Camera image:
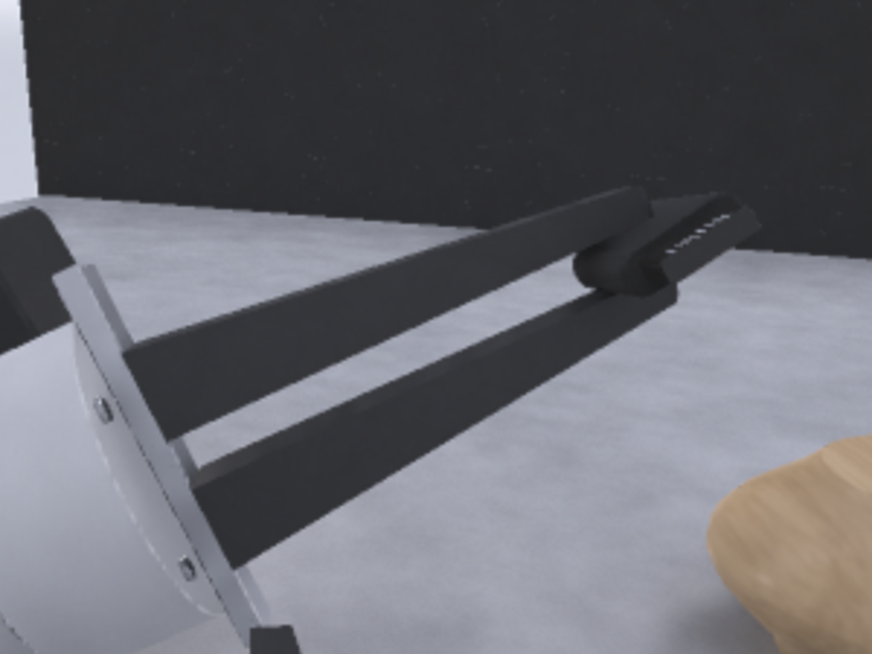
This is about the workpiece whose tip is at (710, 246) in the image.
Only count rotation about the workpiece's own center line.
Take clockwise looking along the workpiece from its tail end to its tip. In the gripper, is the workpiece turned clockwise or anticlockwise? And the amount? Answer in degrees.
Clockwise, 9.9°
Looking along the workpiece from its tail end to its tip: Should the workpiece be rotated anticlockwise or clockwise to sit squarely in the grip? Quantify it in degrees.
Anticlockwise, 9.9°
